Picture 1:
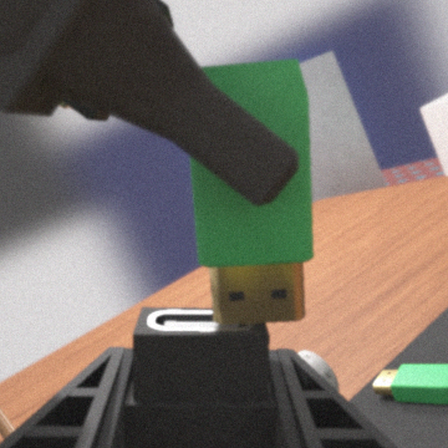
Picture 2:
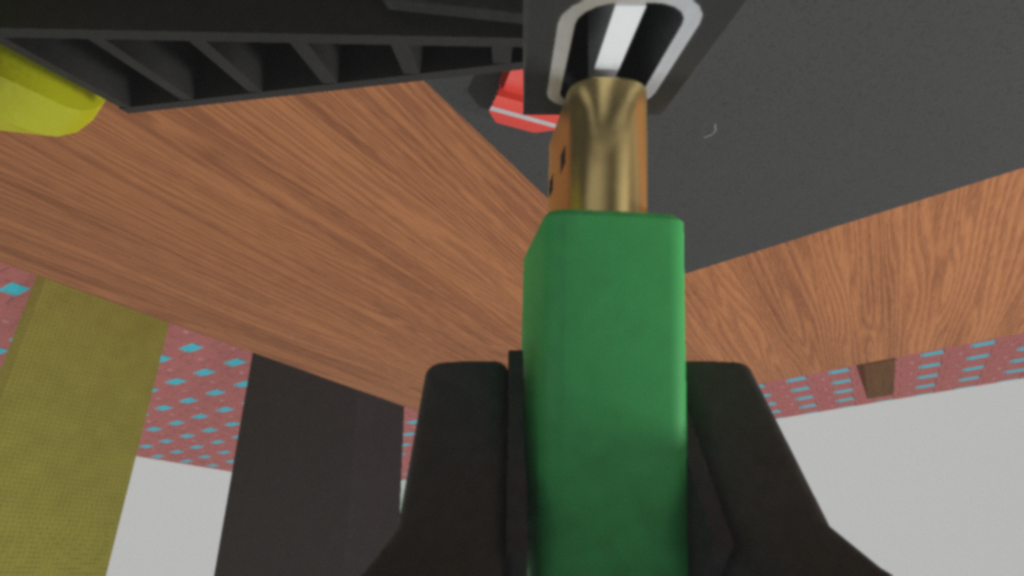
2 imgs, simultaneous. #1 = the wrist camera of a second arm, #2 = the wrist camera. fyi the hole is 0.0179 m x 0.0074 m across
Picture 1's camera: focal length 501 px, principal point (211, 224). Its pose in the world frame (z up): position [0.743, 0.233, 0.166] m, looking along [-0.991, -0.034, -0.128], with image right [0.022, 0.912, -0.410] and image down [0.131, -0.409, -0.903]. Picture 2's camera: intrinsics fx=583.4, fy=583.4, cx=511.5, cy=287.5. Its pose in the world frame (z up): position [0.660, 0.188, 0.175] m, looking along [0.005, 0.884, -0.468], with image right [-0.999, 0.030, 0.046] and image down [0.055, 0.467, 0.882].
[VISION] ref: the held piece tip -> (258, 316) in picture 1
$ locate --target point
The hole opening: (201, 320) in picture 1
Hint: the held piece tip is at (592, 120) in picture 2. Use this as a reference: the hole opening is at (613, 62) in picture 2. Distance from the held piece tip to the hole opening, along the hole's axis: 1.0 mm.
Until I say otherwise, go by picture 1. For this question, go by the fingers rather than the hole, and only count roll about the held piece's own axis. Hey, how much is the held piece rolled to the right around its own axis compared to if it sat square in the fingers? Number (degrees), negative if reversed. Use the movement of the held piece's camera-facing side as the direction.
-4
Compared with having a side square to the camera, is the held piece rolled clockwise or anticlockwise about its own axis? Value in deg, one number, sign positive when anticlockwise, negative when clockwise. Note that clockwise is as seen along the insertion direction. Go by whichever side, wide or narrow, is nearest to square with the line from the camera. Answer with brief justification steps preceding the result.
Across its leading end, its midline runs from (213, 318) to (304, 314)
Square to the camera, that would run from (213, 318) to (305, 314)
So it's rolled about 1° anticlockwise
Answer: +1
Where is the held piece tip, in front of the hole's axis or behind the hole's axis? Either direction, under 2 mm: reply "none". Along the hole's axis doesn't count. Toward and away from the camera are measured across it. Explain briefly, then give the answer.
Picture 1: leading end at (258, 316), hole at (201, 320)
Picture 2: leading end at (592, 120), hole at (613, 62)
Let g be the gap along the axis, d the offset away from picture 1's camera, and s the offset to the right in picture 1
s ≈ 10.8 mm
In picture 1 it looks 0.8 mm out along the axis: 0.93 g + 0.37 d - 0.02 s = 0.8
In picture 2 it looks -2.0 mm across the axis (right is positive): 0.97 d - 0.23 s = -2.0
Solving: g = 0.9 mm, d = 0.5 mm
Answer: none
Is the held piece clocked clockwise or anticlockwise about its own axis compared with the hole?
clockwise
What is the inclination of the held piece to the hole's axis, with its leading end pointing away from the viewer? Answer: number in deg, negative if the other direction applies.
+2
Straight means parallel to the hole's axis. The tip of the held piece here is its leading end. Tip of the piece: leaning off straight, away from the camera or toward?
Away
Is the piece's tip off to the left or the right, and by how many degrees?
The right, 5°
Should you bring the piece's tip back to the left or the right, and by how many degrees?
The left, 5°
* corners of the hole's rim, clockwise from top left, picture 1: (156, 312), (247, 313), (250, 328), (152, 327)
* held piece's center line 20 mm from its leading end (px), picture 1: (252, 213)
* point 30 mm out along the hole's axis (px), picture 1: (204, 161)
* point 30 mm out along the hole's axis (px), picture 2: (616, 446)
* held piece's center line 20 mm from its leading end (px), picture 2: (590, 325)
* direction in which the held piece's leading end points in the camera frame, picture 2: [0.03, -0.99, 0.14]
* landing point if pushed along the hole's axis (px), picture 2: (592, 110)
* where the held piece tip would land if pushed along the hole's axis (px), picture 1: (258, 321)
